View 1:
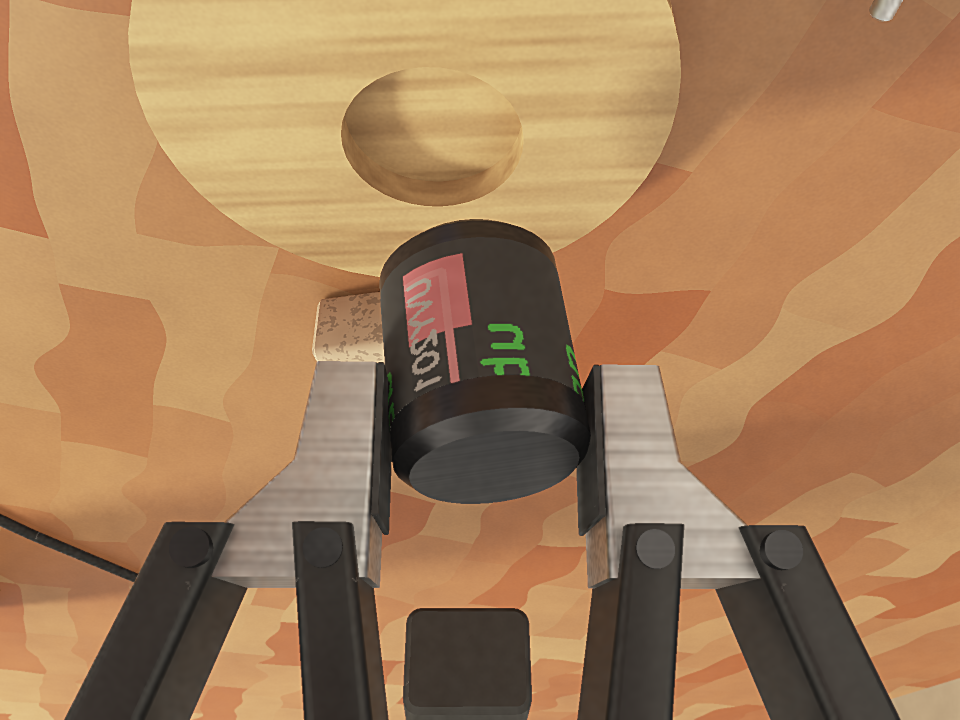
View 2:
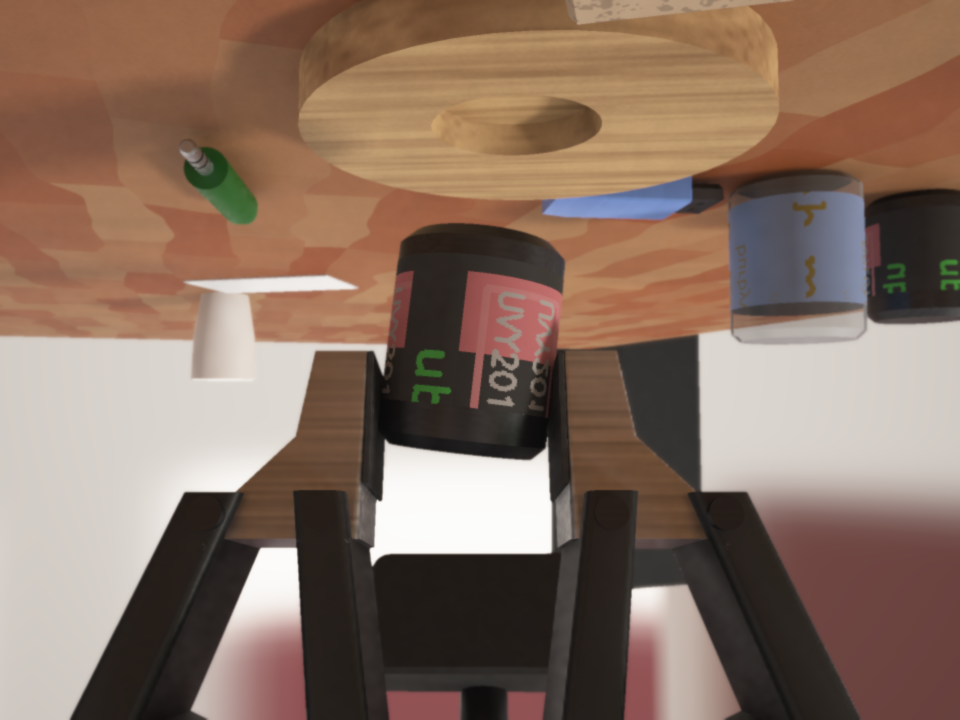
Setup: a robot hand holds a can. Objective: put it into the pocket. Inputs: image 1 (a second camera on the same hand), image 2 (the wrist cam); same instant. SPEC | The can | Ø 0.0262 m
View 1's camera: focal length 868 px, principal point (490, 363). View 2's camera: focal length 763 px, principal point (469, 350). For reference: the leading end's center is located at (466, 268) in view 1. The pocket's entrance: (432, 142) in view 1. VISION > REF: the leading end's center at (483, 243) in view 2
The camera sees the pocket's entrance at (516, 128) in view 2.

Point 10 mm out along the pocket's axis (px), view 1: (431, 189)
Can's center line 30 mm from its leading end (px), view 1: (491, 449)
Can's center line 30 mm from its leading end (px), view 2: (462, 432)
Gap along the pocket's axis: 20.6 mm
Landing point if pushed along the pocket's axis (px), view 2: (483, 115)
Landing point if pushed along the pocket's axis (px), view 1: (467, 169)
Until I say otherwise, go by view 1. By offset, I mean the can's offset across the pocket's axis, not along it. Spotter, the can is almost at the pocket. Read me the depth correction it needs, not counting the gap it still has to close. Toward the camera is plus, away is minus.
+5.5 mm
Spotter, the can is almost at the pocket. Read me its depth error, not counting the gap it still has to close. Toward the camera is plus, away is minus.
-5.5 mm
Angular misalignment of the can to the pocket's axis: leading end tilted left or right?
Left
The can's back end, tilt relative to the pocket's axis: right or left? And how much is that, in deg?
Right, 7 degrees
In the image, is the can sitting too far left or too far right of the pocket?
Right
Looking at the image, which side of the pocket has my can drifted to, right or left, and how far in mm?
Right, 5.6 mm
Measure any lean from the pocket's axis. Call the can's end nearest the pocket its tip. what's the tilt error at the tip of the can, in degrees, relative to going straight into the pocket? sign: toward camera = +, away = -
+2°
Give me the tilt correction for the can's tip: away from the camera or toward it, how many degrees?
Away from the camera, 2°
